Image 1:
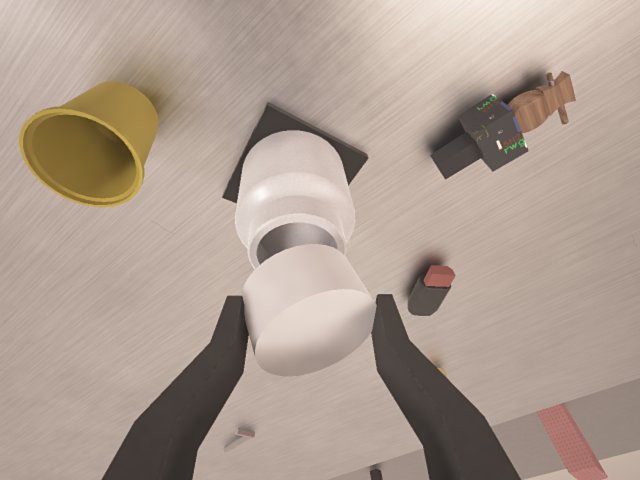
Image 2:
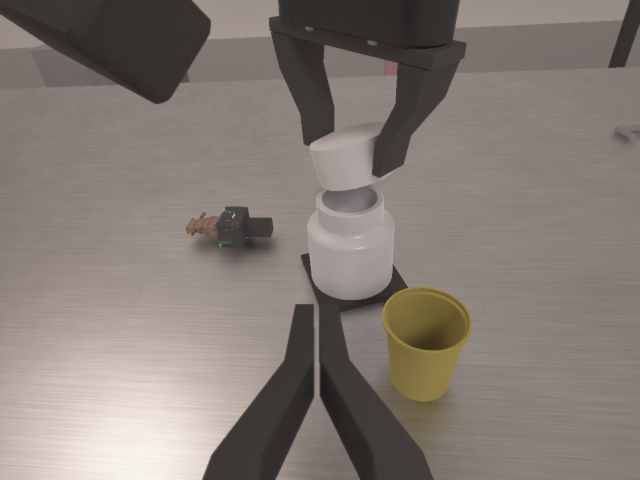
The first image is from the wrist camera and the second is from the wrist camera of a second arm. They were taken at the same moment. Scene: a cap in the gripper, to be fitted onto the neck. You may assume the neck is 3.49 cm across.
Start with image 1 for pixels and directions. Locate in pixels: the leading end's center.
(297,288)

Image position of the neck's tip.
(297,253)

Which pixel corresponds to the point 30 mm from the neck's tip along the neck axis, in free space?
(301,326)

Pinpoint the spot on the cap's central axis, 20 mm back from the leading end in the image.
(319,335)

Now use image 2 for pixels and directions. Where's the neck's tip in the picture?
(349,197)

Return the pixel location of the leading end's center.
(358,174)

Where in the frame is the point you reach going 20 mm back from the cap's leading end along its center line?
(348,136)

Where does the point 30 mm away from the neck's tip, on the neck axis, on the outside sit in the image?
(348,142)

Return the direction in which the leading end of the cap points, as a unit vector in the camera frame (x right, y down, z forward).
[0.27, 0.87, 0.41]

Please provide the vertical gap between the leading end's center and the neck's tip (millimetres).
10.6 mm

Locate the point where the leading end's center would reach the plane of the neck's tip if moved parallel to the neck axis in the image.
(358,192)

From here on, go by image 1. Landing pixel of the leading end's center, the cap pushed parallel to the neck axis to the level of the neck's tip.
(296,266)

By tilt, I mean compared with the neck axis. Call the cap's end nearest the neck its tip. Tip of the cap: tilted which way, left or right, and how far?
16° to the left

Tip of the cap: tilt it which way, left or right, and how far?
16° to the right

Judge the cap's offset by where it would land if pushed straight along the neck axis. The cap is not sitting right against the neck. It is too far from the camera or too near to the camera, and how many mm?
Too far from the camera, by 6.2 mm.

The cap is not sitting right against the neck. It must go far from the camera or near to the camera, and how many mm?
Near to the camera, by 6.2 mm.

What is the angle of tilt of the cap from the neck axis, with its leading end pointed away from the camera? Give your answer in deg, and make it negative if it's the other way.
1

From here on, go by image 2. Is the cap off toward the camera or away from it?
away

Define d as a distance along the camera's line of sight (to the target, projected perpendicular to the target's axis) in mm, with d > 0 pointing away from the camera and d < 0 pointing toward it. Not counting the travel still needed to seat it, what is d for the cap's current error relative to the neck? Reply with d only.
4.4
